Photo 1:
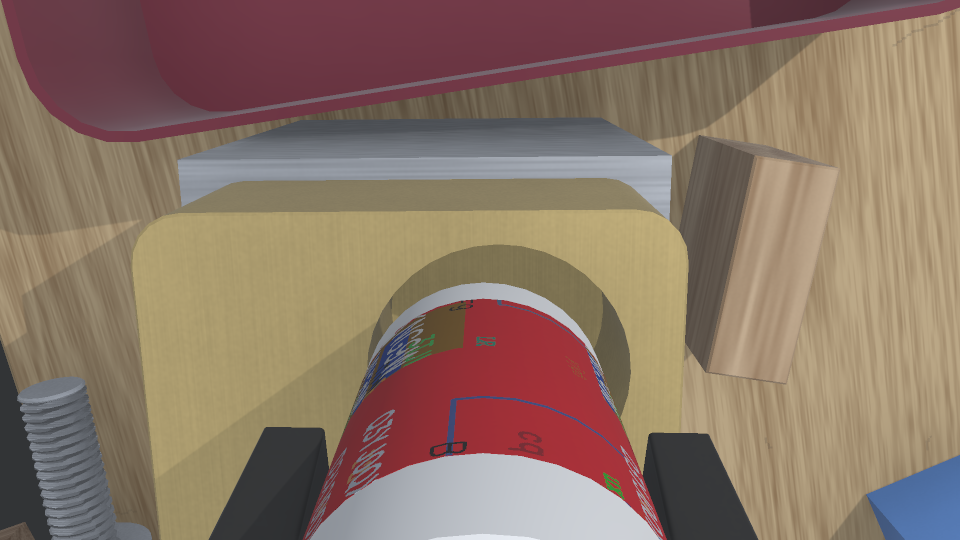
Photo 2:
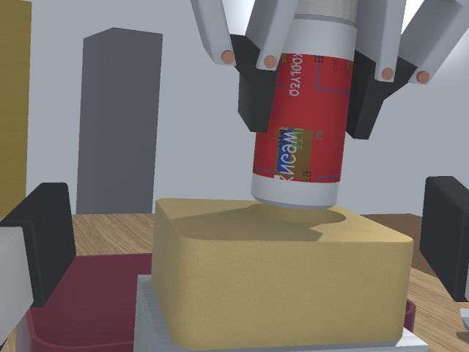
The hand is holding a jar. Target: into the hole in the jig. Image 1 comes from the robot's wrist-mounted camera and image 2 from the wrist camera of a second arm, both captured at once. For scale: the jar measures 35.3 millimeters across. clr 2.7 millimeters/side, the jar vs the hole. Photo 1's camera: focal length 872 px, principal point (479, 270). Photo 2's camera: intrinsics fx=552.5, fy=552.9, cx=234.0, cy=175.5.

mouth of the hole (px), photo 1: (498, 373)
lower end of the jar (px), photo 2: (293, 201)

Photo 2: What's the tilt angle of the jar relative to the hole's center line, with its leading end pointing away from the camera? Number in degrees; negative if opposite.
0
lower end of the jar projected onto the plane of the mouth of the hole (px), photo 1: (484, 382)

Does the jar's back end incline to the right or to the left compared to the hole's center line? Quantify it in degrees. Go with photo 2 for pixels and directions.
0°

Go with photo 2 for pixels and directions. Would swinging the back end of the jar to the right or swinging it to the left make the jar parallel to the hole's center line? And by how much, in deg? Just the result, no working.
0°
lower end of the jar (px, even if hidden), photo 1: (484, 393)
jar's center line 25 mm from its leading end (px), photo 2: (299, 140)
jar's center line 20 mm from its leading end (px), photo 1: (484, 451)
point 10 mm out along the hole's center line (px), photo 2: (298, 188)
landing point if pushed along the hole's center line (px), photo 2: (292, 213)

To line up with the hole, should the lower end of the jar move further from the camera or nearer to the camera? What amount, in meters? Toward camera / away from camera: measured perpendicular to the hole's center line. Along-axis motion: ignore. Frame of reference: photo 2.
0.0022 m further
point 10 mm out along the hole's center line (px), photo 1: (499, 397)
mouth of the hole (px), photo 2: (296, 212)
